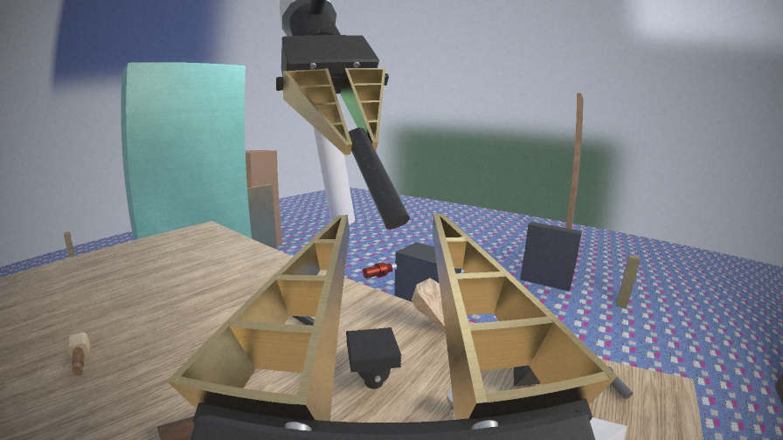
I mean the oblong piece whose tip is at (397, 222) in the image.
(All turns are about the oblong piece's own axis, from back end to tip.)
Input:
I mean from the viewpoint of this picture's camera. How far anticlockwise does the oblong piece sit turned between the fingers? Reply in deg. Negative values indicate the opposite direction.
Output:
20
